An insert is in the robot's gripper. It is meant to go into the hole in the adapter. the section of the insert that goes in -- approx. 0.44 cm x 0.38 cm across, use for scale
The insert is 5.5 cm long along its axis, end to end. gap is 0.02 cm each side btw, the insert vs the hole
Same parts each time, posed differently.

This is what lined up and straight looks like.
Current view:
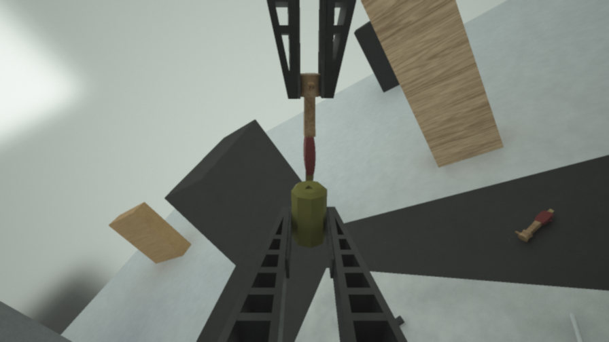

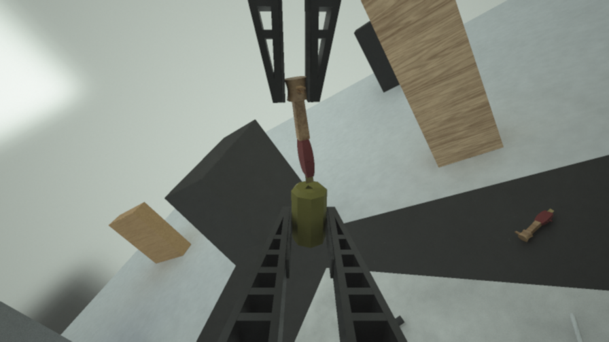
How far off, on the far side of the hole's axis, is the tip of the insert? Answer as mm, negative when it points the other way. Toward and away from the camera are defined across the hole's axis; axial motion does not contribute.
-0.1
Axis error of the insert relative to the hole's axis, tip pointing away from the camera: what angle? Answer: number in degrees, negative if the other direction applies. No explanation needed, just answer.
1.0
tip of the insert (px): [309, 181]
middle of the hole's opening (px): [309, 187]

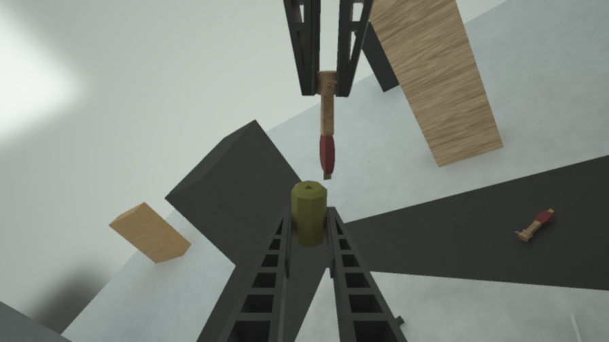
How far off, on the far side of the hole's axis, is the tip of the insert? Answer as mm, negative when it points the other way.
-0.6
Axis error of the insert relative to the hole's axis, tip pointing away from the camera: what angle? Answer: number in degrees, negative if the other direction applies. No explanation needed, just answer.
0.4
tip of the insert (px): [326, 178]
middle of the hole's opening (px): [309, 187]

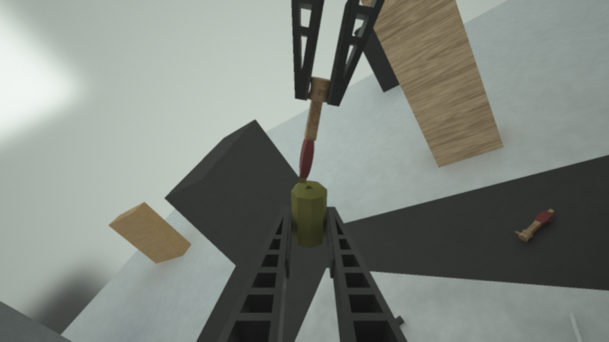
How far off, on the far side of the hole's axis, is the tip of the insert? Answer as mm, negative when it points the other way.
-0.3
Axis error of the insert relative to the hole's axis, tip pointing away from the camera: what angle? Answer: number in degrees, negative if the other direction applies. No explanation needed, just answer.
-0.6
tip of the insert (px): [301, 182]
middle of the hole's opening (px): [309, 187]

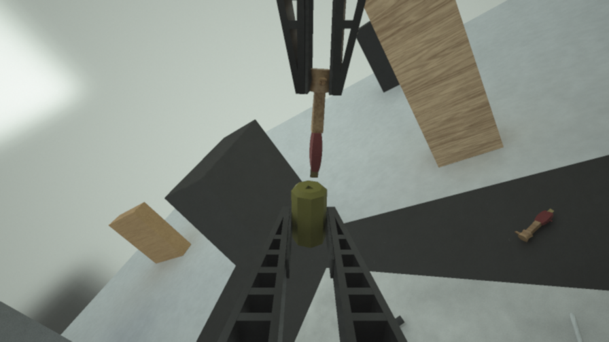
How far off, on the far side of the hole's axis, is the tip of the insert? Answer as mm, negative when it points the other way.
-0.4
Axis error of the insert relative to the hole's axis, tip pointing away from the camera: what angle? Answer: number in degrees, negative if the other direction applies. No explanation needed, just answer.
-0.4
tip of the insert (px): [313, 176]
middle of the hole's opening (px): [309, 187]

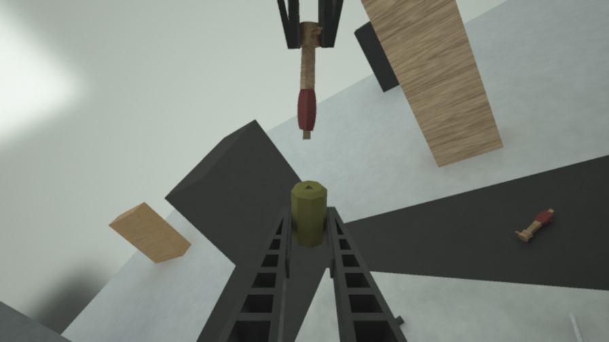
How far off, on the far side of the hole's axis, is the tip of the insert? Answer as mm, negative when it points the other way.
4.9
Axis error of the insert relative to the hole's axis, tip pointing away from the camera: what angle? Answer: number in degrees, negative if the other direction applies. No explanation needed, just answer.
-8.5
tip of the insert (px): [305, 139]
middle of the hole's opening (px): [309, 187]

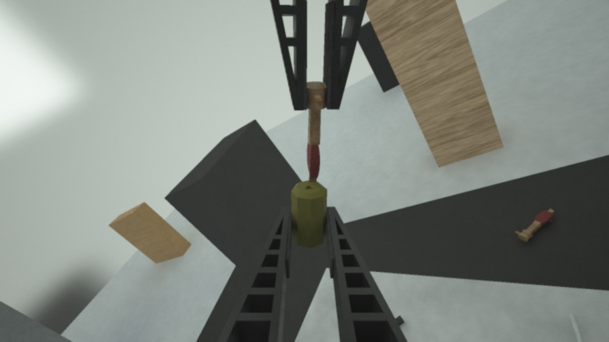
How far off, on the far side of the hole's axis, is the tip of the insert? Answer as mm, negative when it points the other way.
5.6
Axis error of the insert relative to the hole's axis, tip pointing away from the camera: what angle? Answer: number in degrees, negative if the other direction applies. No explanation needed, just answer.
10.5
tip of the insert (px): [312, 180]
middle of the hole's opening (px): [309, 187]

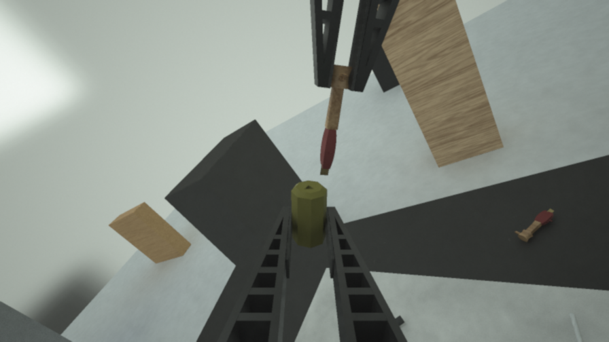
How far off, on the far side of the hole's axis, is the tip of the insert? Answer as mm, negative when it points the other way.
-1.3
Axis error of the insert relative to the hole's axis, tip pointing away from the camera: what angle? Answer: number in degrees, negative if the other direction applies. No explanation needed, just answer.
-2.4
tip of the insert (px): [323, 174]
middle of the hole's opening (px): [309, 187]
